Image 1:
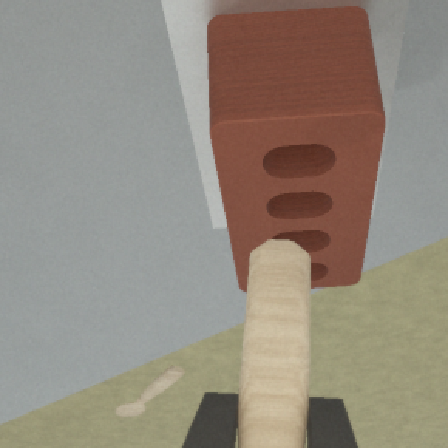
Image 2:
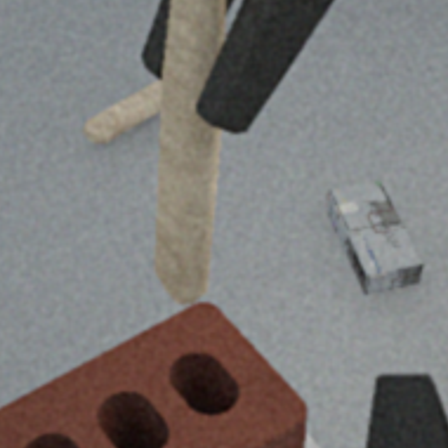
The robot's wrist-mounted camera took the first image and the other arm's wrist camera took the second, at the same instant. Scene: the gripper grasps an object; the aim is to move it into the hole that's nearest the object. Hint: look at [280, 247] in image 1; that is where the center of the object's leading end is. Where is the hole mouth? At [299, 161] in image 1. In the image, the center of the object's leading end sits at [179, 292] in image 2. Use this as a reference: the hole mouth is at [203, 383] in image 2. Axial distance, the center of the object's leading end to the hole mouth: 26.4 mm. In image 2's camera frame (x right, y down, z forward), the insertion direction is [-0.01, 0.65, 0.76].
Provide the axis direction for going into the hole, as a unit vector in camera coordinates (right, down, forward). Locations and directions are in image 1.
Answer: [-0.07, -0.92, 0.39]

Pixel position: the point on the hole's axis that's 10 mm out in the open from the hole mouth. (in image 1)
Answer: [302, 192]

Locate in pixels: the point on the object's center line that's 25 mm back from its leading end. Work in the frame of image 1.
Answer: [277, 325]

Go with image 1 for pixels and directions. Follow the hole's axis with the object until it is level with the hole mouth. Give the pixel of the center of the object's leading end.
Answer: [274, 164]

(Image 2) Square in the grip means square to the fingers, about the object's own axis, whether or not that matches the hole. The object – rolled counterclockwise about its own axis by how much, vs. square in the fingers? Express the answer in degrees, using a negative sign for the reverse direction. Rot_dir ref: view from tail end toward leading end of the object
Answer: 0

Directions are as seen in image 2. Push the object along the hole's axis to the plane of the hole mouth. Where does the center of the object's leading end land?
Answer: [187, 365]

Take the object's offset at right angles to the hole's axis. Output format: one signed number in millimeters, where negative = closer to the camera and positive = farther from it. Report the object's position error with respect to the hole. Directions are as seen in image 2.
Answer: 6

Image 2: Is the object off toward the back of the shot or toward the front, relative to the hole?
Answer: Toward the back

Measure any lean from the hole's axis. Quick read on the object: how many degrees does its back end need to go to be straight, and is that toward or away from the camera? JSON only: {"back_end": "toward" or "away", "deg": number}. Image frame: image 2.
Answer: {"back_end": "toward", "deg": 10}

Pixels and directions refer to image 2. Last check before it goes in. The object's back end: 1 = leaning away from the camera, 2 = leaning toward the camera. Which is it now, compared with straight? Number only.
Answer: 1

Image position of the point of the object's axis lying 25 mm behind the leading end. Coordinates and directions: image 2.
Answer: [186, 195]

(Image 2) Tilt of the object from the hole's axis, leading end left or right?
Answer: Left

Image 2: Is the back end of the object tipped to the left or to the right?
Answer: right

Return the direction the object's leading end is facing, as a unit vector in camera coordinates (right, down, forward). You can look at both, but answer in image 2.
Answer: [-0.12, 0.78, 0.61]

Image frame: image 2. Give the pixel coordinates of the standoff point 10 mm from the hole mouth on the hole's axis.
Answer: [201, 357]

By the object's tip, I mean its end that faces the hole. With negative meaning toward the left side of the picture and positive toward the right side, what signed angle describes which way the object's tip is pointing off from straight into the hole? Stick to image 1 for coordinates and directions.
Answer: +5°

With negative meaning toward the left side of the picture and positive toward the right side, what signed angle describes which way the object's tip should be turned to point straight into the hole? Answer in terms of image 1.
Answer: -5°
